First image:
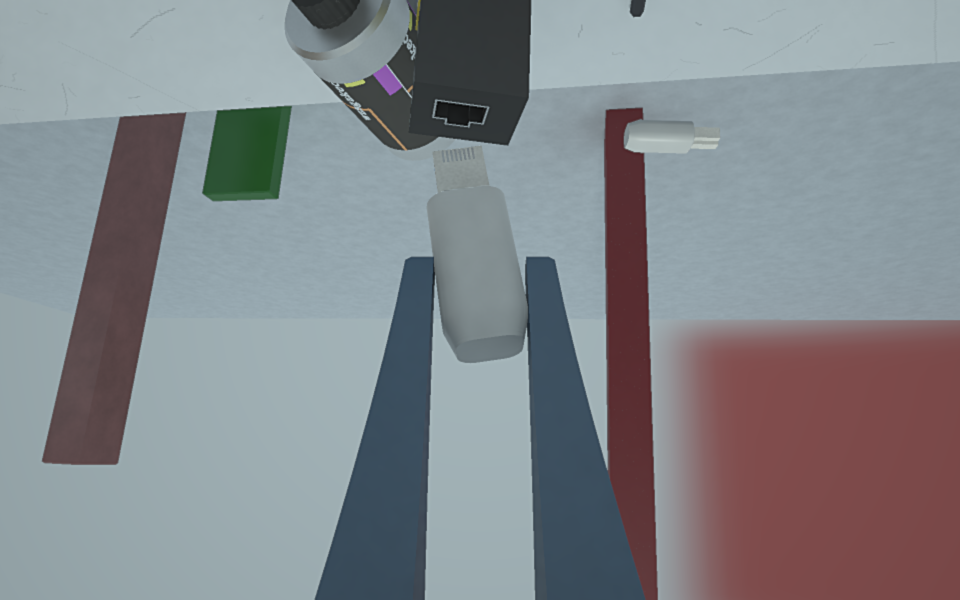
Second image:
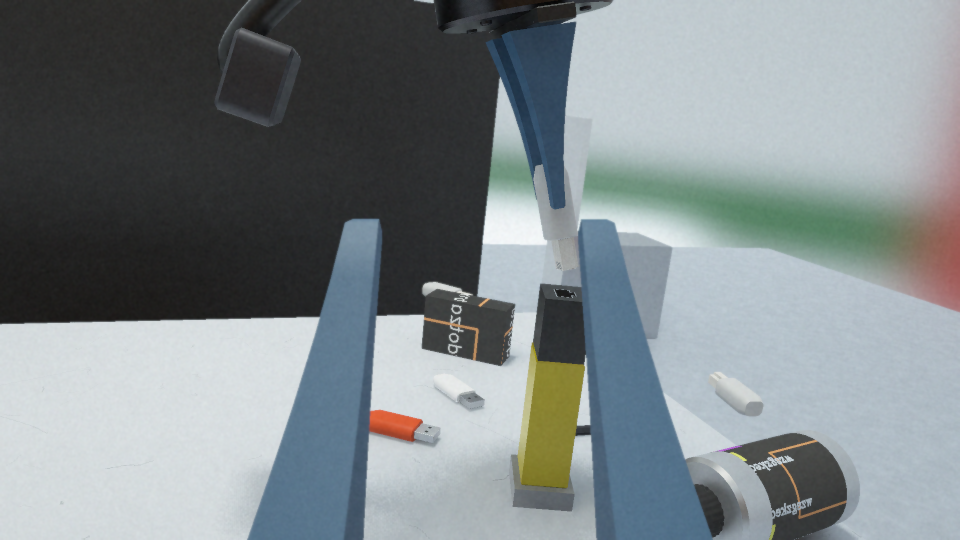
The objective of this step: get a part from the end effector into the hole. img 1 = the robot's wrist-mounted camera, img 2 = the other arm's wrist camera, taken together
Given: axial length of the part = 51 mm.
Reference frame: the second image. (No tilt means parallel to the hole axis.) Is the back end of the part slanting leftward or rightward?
It slants leftward.
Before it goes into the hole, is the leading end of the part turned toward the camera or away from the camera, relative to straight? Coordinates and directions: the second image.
toward
